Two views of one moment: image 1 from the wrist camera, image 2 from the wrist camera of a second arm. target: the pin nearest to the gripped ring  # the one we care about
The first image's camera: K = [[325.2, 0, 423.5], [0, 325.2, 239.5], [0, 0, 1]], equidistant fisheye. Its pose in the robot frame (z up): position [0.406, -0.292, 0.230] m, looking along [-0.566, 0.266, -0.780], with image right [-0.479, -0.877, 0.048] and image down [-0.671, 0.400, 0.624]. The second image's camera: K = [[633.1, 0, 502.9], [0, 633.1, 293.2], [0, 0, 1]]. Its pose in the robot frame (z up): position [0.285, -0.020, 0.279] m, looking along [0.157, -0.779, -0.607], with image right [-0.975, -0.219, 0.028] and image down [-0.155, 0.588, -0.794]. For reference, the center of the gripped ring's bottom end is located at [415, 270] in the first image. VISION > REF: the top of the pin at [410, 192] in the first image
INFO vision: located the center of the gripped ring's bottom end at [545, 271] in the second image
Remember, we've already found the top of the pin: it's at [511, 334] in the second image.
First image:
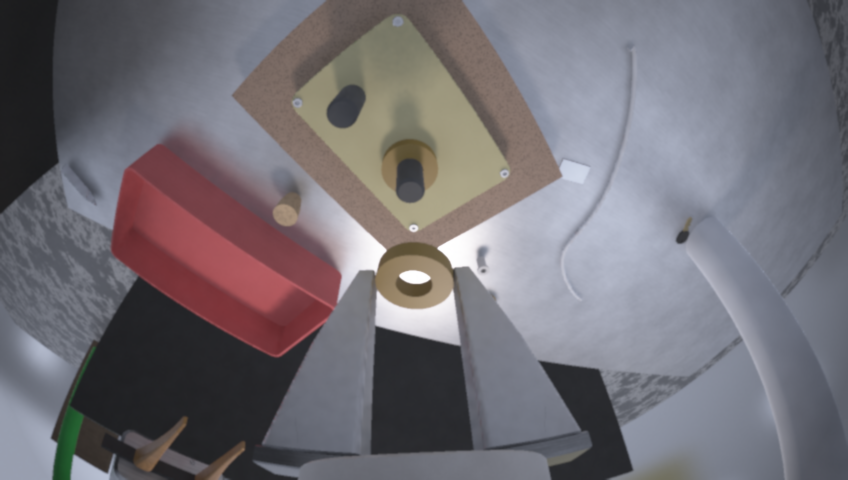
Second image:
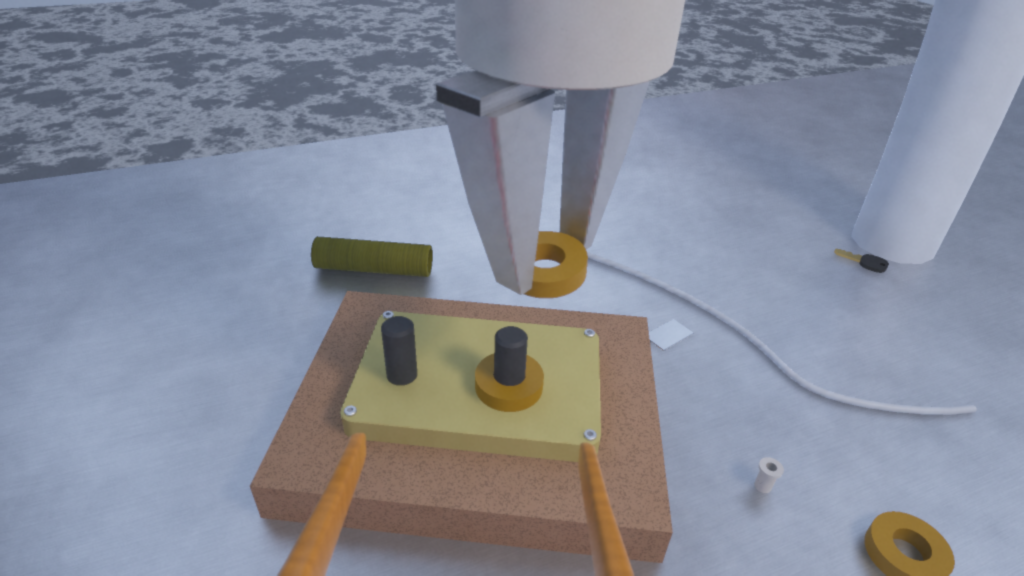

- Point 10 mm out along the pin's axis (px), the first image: [410, 201]
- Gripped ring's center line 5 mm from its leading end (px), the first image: [414, 278]
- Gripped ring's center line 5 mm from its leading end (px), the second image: [545, 262]
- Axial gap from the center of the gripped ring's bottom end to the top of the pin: 45 mm
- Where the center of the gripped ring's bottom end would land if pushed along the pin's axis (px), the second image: [539, 348]
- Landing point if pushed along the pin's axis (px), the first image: [413, 216]

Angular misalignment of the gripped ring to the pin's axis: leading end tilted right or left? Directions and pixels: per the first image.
Right

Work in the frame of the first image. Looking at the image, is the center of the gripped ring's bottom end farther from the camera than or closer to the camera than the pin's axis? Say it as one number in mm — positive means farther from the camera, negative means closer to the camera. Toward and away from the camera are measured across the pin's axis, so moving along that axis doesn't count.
16

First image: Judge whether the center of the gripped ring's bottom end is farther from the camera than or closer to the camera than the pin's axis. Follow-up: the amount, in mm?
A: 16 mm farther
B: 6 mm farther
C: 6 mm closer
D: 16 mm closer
A
